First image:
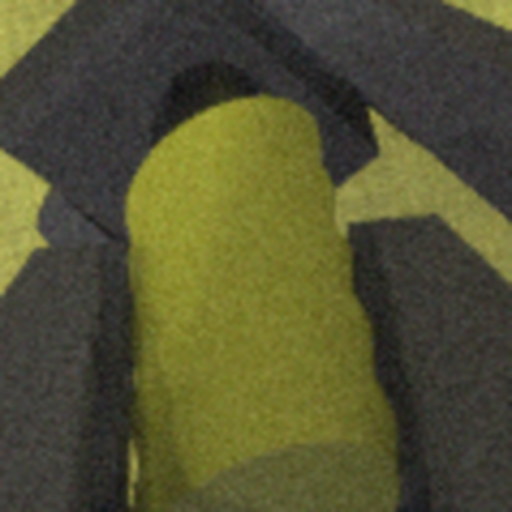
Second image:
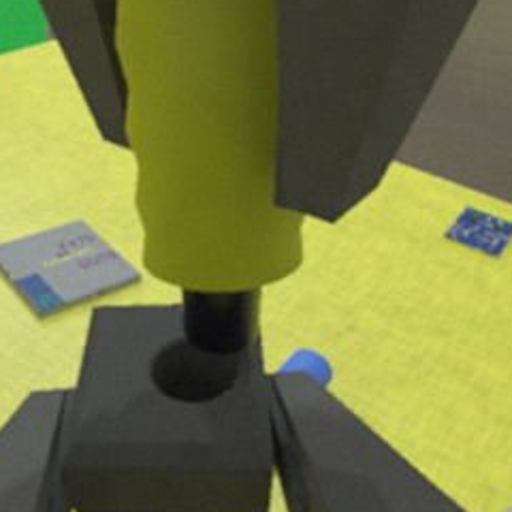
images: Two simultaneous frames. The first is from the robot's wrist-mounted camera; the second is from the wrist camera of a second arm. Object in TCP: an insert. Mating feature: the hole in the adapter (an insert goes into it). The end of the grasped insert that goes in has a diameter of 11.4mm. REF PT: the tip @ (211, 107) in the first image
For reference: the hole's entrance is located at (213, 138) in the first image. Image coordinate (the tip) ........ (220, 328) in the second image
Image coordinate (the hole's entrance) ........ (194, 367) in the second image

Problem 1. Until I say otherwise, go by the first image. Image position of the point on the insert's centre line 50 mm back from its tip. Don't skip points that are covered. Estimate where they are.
(261, 481)
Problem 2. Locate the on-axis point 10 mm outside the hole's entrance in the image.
(217, 190)
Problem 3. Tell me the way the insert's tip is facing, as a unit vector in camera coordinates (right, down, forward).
[-0.04, -0.57, 0.82]
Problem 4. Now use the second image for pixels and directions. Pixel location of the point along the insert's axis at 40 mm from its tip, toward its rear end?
(223, 39)
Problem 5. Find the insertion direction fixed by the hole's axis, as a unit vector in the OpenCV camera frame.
[0.09, 0.70, 0.71]
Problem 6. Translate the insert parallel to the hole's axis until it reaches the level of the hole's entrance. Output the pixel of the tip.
(221, 346)
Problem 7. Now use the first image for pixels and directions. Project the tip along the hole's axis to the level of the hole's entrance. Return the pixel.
(210, 90)
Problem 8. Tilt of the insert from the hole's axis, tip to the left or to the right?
left
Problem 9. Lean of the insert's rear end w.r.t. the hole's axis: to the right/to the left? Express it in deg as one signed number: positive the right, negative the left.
2
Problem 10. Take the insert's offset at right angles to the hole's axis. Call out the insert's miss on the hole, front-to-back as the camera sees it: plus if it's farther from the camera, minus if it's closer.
-6.1 mm
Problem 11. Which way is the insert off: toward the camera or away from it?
Toward the camera, 6.1 mm.
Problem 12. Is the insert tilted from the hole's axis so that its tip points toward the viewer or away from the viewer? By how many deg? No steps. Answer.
toward, 1 degree
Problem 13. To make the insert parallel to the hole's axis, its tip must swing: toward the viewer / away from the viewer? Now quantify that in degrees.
away, 1 degree
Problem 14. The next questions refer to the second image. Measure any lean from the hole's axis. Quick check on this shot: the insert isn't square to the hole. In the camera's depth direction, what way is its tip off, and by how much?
Away from the camera, 2°
